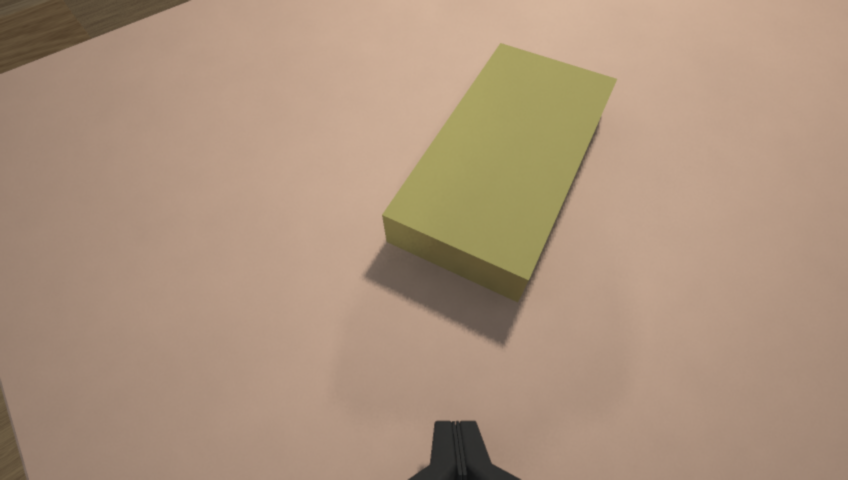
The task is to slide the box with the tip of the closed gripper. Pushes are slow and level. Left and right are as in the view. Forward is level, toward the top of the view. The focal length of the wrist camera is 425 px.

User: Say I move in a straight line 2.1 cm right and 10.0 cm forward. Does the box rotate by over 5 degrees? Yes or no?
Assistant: No
